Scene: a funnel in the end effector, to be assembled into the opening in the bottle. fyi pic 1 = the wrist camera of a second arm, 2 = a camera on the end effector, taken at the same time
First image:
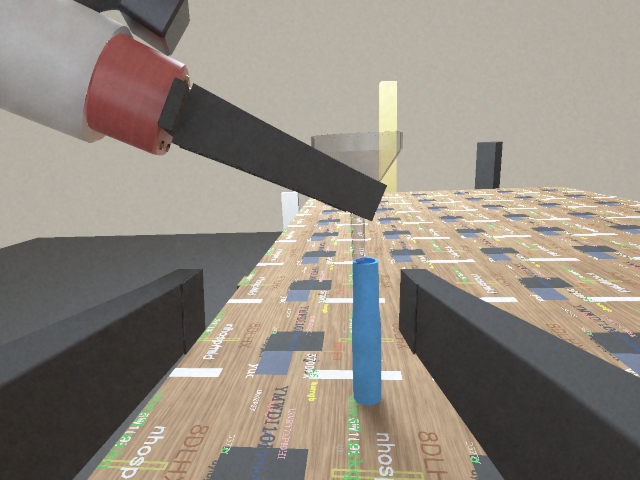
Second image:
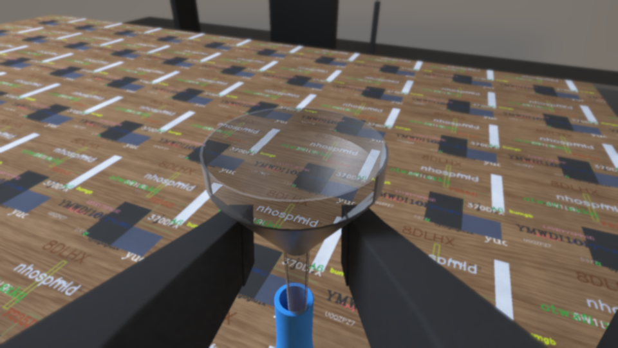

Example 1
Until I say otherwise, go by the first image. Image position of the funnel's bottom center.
(358, 259)
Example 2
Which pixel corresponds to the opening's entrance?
(365, 260)
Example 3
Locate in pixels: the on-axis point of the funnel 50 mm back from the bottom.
(357, 187)
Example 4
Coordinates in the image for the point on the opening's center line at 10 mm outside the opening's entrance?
(365, 247)
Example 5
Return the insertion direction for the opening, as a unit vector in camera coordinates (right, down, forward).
[0.05, 0.97, 0.24]
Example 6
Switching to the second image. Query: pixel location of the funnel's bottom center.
(297, 306)
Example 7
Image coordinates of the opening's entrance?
(294, 298)
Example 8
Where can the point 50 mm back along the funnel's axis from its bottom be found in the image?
(296, 224)
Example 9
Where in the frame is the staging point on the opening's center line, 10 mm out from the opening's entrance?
(293, 284)
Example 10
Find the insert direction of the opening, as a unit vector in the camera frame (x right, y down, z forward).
[-0.02, 0.82, 0.57]
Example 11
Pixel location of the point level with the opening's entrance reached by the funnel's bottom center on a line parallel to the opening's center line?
(297, 309)
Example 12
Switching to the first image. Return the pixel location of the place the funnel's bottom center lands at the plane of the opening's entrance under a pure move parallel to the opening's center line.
(358, 262)
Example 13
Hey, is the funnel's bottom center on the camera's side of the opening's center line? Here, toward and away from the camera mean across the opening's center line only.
yes
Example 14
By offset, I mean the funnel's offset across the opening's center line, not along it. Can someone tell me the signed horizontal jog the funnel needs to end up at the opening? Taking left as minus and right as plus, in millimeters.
+5 mm
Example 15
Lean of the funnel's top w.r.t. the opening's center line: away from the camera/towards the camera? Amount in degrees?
0 degrees
